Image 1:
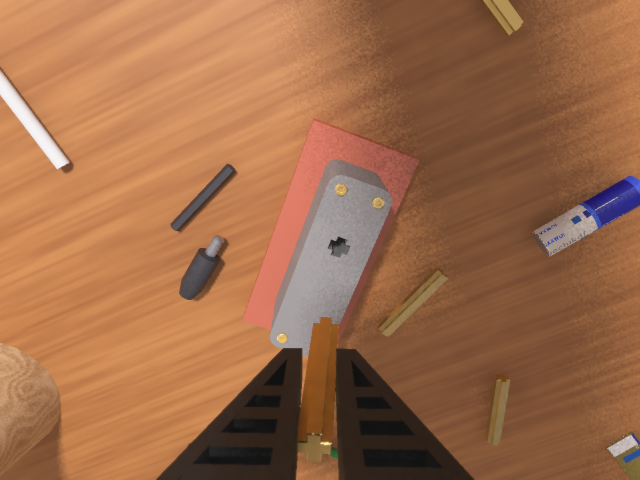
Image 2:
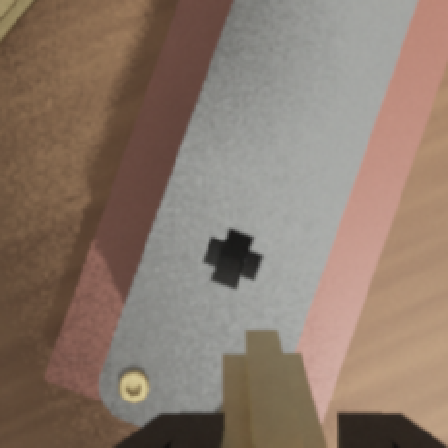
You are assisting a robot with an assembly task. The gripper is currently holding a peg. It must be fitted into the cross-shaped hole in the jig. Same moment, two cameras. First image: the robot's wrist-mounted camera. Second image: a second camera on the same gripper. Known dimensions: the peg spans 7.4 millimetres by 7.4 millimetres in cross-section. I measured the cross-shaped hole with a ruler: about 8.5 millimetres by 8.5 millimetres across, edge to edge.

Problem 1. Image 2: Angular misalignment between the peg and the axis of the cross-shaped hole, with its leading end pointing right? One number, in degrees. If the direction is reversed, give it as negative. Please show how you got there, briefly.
Leading end at (261, 369)
10 mm back along its center line: (266, 406)
If it were straight, that would be at (256, 410)
The difference has a component of 10.2 px right
At about 11.9 px/mm, that's 10.2 / 11.9 = 0.9 mm
Its rear end leans asin(0.9 / 10) = 5° that way, so its leading end points left
So: -5
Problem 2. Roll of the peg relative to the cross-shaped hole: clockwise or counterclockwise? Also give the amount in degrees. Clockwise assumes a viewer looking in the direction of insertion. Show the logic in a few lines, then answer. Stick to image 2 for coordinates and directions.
Across its leading end, its midline runs from (221, 370) to (300, 368)
Matched to the cross-shaped hole, that would run from (224, 356) to (298, 382)
So it's rolled about 20° counterclockwise
So: 20° counterclockwise
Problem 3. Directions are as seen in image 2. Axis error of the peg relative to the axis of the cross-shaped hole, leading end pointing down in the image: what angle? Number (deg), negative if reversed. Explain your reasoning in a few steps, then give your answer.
Leading end at (261, 369)
10 mm back along its center line: (266, 406)
If it were straight, that would be at (256, 410)
The difference has a component of 4.6 px up in the image
At about 12.11 px/mm, that's 4.6 / 12.11 = 0.4 mm
Its rear end leans asin(0.4 / 10) = 2° that way, so its leading end points down in the image
So: 2
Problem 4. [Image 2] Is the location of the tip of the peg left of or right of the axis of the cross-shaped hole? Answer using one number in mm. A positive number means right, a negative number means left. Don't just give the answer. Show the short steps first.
Leading end at (261, 369), cross-shaped hole at (232, 258)
Gap along the axis ≈ 56.6 mm
Pushed straight in, it lands at (278, 239)
Its miss has a component of 45.6 px right
Scale that way ≈ 6.62 px/mm
Offset = 45.6 / 6.62 = 6.9 mm
So: 6.9
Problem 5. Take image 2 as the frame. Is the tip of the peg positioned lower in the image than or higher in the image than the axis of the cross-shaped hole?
Higher
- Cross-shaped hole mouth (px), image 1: (339, 247)
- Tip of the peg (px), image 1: (326, 327)
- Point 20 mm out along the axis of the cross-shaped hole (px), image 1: (342, 267)
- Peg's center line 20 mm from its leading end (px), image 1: (321, 371)
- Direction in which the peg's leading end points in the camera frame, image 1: [0.07, -0.38, 0.92]
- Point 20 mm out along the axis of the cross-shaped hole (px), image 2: (221, 294)
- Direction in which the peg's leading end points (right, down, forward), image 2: [-0.06, 0.08, 0.99]
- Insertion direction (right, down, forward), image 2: [0.03, 0.04, 1.00]
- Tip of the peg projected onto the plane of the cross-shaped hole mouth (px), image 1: (321, 254)
